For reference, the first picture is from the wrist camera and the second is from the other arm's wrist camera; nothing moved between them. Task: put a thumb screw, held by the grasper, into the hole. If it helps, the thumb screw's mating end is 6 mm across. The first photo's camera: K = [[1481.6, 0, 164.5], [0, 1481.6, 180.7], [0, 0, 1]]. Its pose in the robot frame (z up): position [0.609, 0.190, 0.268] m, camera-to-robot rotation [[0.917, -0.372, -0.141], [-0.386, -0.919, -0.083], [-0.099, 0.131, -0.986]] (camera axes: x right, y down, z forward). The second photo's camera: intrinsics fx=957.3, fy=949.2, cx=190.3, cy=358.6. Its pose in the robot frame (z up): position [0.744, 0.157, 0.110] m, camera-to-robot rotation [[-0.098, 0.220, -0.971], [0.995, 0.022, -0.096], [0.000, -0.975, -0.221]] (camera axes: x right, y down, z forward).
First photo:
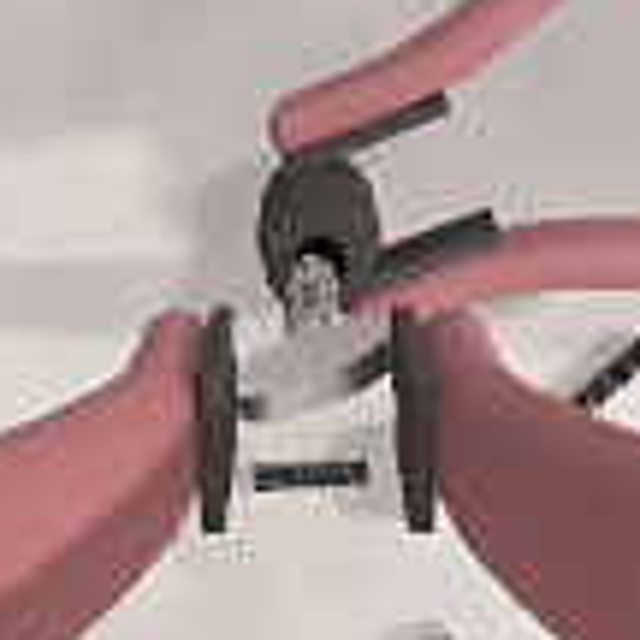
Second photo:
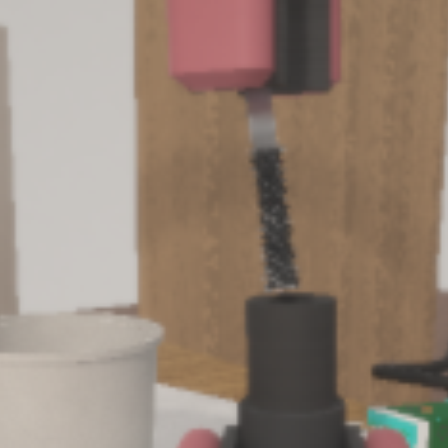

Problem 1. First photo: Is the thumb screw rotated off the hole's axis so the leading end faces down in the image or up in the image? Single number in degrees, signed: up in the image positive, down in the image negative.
7
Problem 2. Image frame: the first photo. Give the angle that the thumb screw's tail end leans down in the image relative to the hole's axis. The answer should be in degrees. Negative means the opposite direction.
7
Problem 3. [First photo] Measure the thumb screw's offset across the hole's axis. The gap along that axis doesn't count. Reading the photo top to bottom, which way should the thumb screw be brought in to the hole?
Toward the top
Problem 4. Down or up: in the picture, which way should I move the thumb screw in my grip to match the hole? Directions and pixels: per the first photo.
up
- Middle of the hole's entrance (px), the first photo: (319, 263)
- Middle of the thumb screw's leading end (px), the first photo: (310, 279)
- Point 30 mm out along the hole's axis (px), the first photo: (322, 326)
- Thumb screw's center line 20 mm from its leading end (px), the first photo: (311, 341)
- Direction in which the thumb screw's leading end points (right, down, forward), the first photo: [0.09, -0.28, 0.96]
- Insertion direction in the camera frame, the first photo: [0.09, -0.16, 0.98]
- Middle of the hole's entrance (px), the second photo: (290, 299)
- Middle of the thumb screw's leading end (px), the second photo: (283, 288)
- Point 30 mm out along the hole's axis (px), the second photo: (288, 99)
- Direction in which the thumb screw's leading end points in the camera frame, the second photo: [0.14, 0.98, 0.16]
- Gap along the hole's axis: 1 mm
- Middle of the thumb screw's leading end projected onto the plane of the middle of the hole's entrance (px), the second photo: (283, 297)
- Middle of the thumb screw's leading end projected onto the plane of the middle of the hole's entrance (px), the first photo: (310, 276)
